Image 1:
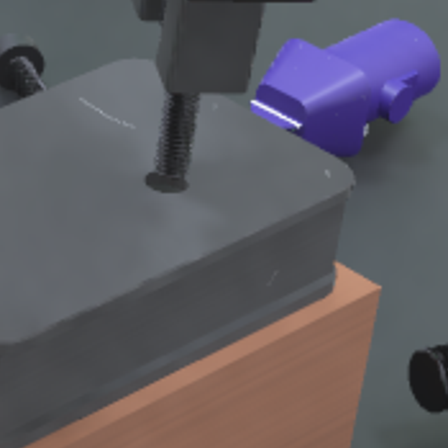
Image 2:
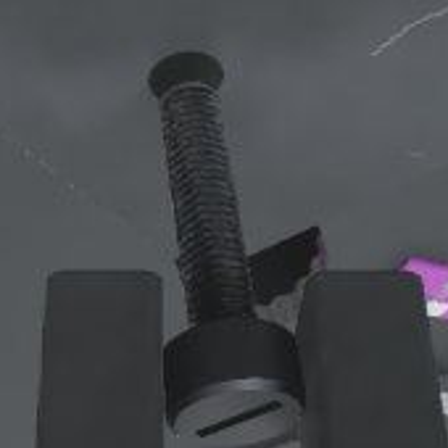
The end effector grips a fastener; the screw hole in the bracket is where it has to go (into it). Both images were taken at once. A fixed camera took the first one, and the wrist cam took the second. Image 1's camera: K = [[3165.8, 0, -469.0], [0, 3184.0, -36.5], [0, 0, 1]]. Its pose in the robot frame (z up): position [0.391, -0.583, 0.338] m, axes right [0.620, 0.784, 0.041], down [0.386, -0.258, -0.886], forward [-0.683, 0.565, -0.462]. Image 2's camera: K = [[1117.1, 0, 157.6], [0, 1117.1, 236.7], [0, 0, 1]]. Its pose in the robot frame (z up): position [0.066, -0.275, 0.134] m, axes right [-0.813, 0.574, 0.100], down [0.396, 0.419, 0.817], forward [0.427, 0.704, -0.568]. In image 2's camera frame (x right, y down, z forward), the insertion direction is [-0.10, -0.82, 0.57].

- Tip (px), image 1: (171, 170)
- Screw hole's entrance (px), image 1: (166, 182)
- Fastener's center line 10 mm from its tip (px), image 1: (179, 119)
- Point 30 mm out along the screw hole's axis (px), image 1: (190, 26)
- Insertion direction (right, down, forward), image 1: [-0.04, 0.89, 0.46]
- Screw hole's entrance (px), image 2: (185, 78)
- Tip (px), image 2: (189, 100)
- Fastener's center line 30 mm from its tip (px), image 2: (231, 376)
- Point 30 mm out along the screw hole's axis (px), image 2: (227, 348)
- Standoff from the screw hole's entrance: 2.3 mm
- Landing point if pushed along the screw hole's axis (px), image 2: (186, 82)
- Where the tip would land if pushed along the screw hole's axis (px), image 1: (169, 181)
